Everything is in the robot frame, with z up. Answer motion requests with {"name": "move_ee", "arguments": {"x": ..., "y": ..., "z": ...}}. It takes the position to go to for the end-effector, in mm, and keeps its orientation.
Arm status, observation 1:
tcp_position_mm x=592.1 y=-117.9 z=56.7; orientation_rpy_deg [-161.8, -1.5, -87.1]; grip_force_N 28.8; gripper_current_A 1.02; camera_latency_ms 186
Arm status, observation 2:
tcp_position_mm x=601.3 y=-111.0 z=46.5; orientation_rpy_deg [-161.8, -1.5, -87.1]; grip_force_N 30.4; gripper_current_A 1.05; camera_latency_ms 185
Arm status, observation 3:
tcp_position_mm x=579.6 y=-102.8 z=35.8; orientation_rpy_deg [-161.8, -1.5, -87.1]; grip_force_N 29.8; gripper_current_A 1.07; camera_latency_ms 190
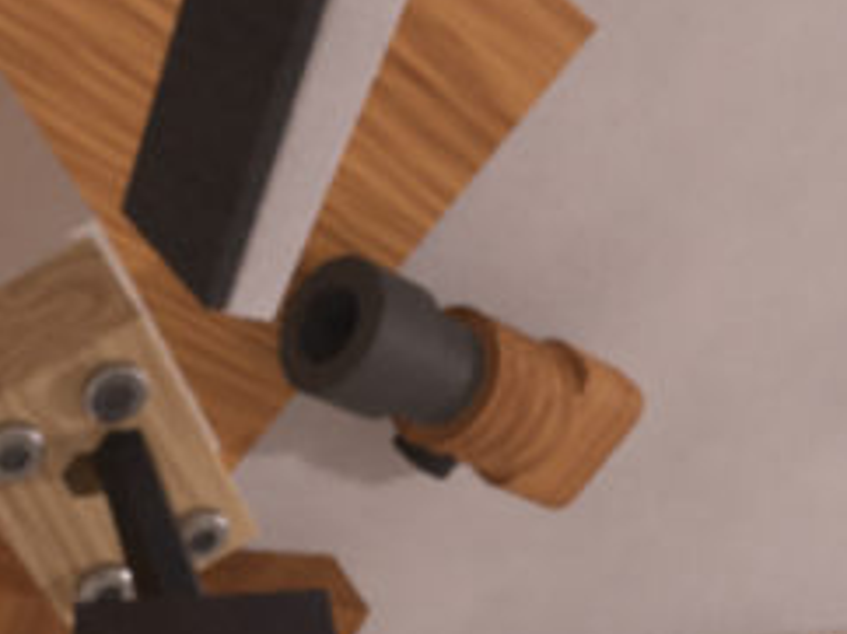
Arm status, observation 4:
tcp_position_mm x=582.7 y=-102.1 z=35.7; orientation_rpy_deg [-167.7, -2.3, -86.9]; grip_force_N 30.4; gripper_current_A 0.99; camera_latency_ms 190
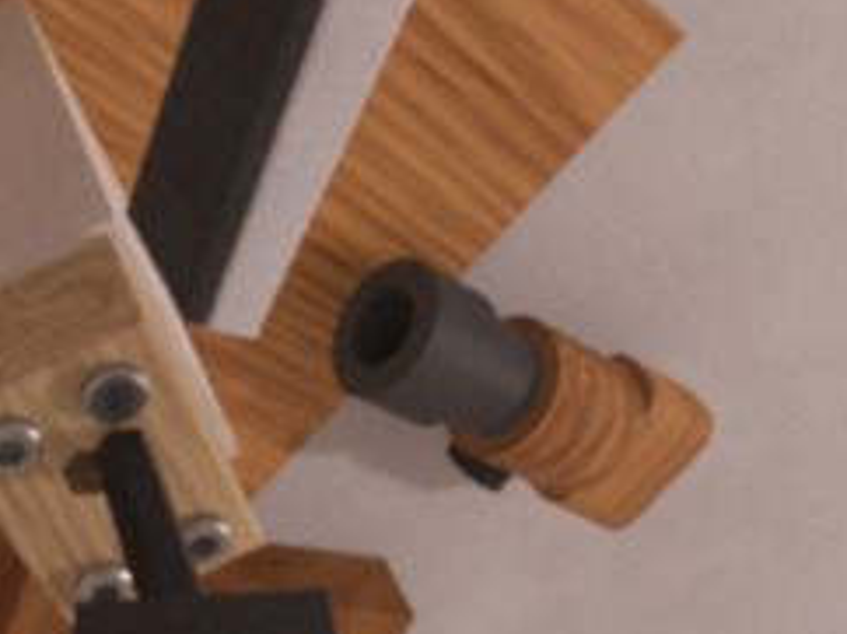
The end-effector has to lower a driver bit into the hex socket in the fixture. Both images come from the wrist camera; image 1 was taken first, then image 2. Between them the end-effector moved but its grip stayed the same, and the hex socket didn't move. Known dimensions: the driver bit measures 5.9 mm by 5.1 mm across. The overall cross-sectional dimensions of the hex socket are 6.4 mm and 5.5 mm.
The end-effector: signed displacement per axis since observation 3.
x=3.1 y=0.7 z=-0.1
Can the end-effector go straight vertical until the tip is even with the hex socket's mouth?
{"name": "move_ee", "arguments": {"x": 582.7, "y": -102.1, "z": 35.6}}
